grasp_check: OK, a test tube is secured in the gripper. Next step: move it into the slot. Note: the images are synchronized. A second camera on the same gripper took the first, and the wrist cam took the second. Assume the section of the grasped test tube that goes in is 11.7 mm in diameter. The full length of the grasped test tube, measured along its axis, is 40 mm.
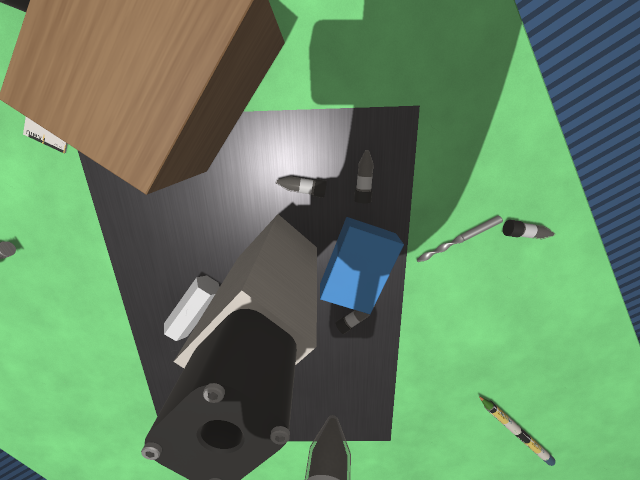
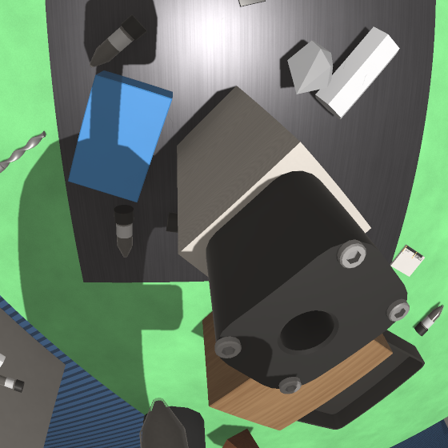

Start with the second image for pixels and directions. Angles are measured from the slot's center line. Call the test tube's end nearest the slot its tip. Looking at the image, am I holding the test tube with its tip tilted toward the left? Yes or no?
Yes
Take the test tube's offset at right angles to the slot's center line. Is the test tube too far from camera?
Yes
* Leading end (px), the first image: x=333, y=418
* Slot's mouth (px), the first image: x=220, y=437
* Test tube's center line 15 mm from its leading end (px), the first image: x=328, y=470
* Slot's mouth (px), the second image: x=308, y=334
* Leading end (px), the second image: x=158, y=400
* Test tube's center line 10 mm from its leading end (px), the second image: x=162, y=431
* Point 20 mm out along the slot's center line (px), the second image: x=330, y=394
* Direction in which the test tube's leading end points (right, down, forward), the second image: [-0.12, -0.45, 0.89]
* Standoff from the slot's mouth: 6.7 mm
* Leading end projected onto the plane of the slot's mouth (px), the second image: x=159, y=381
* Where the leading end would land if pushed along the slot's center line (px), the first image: x=332, y=400
